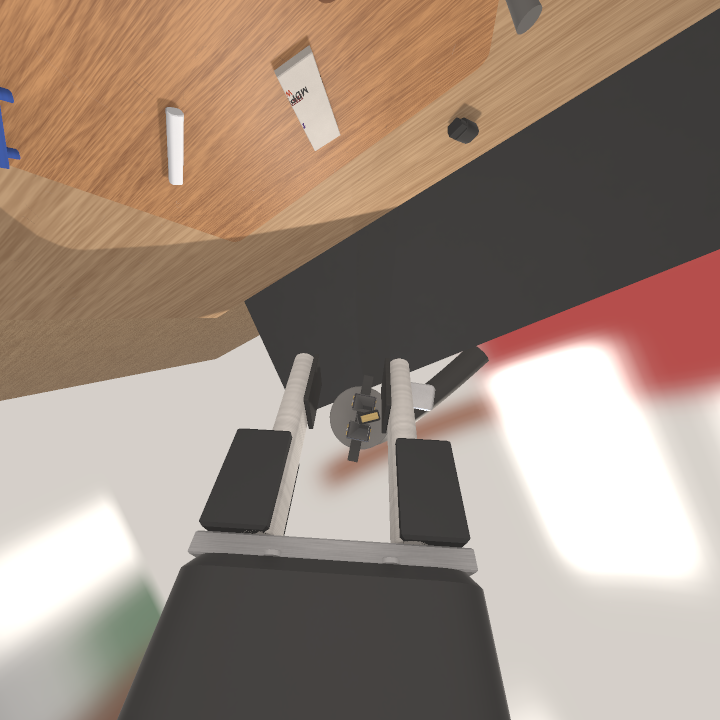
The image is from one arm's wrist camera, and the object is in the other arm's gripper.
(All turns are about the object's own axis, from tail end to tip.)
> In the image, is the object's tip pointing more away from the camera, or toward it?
toward

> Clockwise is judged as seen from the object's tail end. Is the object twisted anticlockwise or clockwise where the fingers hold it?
clockwise
